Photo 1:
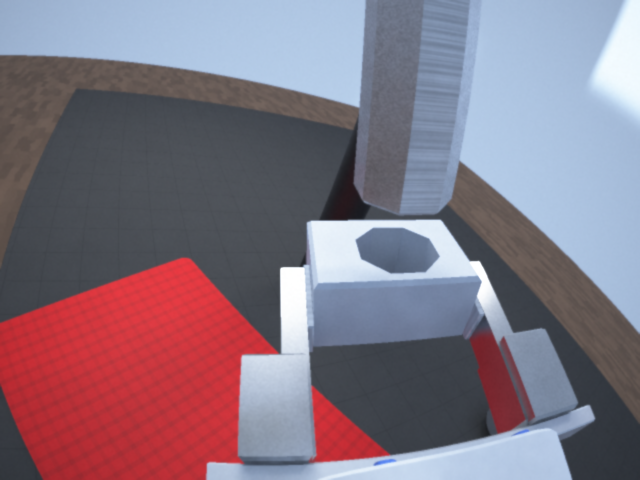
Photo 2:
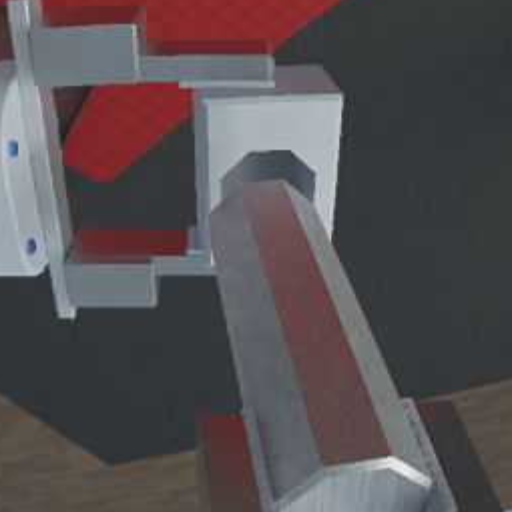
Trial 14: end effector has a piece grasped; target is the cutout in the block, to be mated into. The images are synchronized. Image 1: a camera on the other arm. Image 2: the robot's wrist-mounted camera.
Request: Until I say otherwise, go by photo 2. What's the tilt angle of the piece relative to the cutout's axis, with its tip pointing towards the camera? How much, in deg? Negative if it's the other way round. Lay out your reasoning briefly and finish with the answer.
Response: If it were straight, the piece would be seen about 33° from end-on
It's seen about 33° from end-on
Its rear end leans 33 - 33 = 0°
Final answer: 0
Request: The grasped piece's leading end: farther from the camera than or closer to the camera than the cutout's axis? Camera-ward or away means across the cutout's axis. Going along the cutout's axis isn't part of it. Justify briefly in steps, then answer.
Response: Photo 2: tip at (261, 224), cutout at (268, 193)
Photo 1: tip at (402, 194), cutout at (397, 248)
Let g be the gap along the axis, d the offset away from photo 2's camera, and s the offset to the right in photo 2
s ≈ -5.0 mm
In photo 2 it looks 7.2 mm out along the axis: 0.51 g + 0.86 d + 0.02 s = 7.2
In photo 1 it looks 16.2 mm out along the axis: 0.84 g + 0.34 d + 0.42 s = 16.2
Solving: g = 24.1 mm, d = -5.8 mm
Final answer: closer
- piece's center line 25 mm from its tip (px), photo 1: (412, 113)
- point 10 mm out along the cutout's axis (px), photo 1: (401, 223)
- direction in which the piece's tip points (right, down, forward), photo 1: [-0.03, 0.84, 0.55]
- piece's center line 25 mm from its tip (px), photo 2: (278, 278)
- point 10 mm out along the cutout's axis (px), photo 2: (274, 209)
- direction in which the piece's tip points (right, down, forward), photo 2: [-0.11, -0.66, 0.74]
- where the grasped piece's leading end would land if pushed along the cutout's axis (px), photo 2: (246, 183)
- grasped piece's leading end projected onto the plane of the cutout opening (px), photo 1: (391, 259)
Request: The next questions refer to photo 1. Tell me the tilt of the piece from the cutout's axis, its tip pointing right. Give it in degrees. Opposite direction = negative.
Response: 0
